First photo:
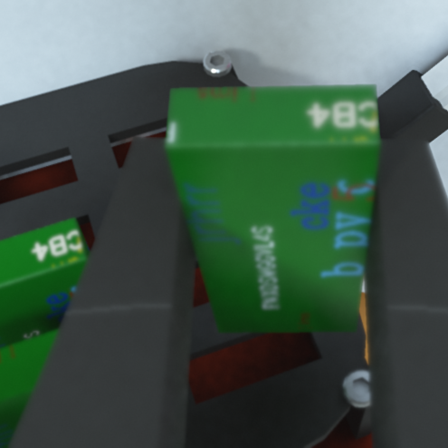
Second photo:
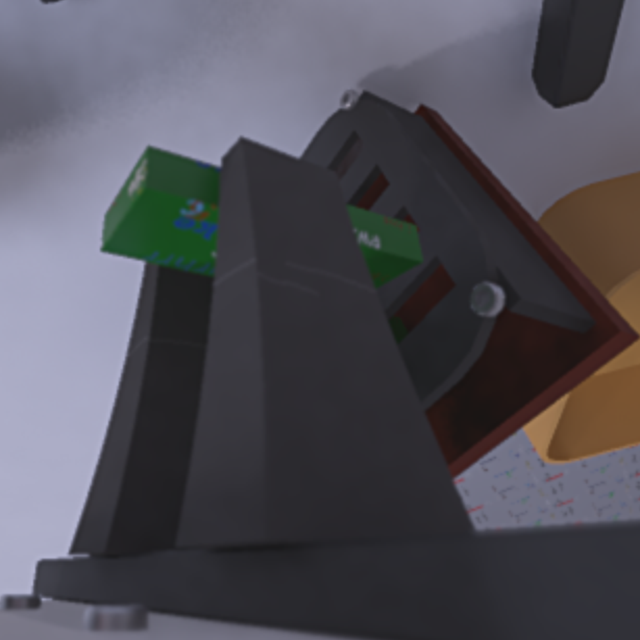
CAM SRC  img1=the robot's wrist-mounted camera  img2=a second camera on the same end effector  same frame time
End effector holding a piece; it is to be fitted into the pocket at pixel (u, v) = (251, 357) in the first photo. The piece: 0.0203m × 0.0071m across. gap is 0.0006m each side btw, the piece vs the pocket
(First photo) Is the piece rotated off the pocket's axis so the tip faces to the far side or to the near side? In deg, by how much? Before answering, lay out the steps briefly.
If it were straight, the piece would be seen about 24° from end-on
It's seen about 23° from end-on
Its tail end leans 24 - 23 = 1° to the near side, so its tip points to the far side
Final answer: 1° to the far side
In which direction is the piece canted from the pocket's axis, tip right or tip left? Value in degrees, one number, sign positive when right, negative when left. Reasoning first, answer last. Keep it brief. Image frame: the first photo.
Tip at x=287, y=310
30 mm back along its center line: x=279, y=211
If it were straight, that would be at x=290, y=207
The difference has a component of 10.8 px left
At about 8.5 px/mm, that's 10.8 / 8.5 = 1.3 mm
Its tail end leans asin(1.3 / 30) = 2° that way, so its tip points right
Final answer: 2
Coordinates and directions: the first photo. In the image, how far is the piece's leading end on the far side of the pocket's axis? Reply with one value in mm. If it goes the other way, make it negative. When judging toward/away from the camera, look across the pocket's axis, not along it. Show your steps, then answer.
The first photo: tip at x=287, y=310, pocket at x=251, y=357
The second photo: tip at x=380, y=267, pocket at x=410, y=307
Let g be the gap along the axis, d the offset away from the first photo's camera, and s the offset to the right in the first photo
s ≈ 5.7 mm
In the first photo it looks 6.5 mm out along the axis: 0.35 g + 0.94 d - 0.06 s = 6.5
In the second photo it looks 6.6 mm out along the axis: 0.72 g + 0.38 d - 0.58 s = 6.6
Solving: g = 12.3 mm, d = 2.7 mm
Final answer: 2.7
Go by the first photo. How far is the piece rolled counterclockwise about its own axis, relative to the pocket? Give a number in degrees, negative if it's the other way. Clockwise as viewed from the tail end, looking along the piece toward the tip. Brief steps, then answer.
Across its tip, its midline runs from x=219, y=311 to x=355, y=309
Matched to the pocket, that would run from x=223, y=334 to x=349, y=287
So it's rolled about 21° clockwise
Final answer: -21
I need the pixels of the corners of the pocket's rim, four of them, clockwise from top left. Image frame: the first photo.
x=180, y=357, x=303, y=314, x=322, y=358, x=195, y=404
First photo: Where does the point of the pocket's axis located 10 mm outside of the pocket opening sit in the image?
x=249, y=334
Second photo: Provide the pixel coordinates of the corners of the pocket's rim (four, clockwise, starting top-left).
x=436, y=254, x=456, y=285, x=385, y=357, x=370, y=326
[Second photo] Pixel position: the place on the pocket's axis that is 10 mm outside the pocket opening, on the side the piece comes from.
x=371, y=296
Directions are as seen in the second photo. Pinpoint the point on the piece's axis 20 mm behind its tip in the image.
x=287, y=244
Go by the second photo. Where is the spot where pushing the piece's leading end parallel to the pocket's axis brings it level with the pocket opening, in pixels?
x=429, y=282
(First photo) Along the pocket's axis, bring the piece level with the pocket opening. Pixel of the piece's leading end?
x=286, y=340
